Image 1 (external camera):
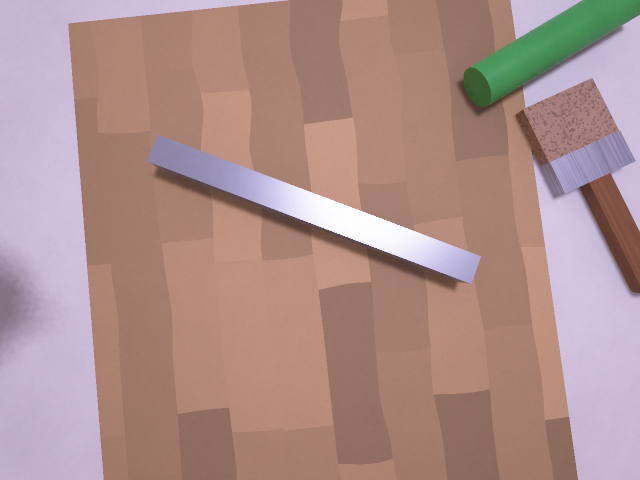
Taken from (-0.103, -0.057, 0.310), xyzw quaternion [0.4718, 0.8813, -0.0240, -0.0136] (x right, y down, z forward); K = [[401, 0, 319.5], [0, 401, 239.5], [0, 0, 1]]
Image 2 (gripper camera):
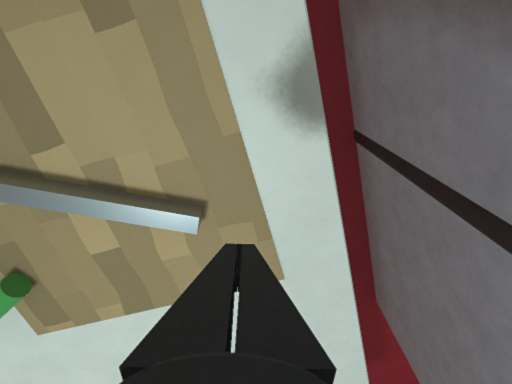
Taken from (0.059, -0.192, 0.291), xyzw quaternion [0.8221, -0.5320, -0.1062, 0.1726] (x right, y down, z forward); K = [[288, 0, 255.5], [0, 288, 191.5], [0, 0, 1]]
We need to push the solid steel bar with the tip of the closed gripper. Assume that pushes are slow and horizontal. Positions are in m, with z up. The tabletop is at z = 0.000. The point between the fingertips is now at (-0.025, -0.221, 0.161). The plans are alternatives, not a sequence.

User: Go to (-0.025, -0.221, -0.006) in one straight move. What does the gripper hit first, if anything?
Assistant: The table

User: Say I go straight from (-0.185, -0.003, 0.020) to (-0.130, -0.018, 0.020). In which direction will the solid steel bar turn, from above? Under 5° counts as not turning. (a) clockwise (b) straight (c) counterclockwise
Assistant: a

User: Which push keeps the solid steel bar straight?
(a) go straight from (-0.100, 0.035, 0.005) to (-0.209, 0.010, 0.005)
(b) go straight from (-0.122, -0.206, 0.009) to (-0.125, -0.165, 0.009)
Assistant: (b)

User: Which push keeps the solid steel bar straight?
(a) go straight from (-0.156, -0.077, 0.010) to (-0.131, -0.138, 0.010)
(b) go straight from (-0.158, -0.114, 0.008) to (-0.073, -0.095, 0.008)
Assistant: (a)
